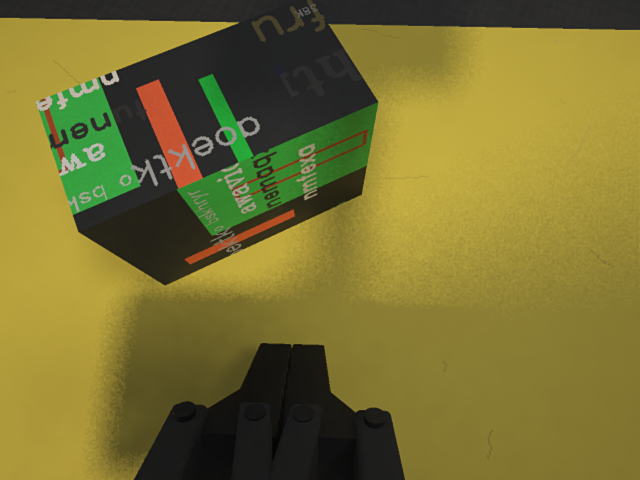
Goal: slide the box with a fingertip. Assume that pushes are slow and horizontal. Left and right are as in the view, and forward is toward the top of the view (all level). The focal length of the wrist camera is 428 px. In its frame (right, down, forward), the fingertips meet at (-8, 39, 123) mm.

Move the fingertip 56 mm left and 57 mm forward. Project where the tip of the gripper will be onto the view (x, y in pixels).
(127, 197)

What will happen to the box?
It slides, and turns clockwise by about 40° (seen from above).

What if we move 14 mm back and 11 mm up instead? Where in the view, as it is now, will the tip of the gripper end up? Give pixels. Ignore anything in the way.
(287, 434)

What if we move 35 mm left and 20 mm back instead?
(162, 452)
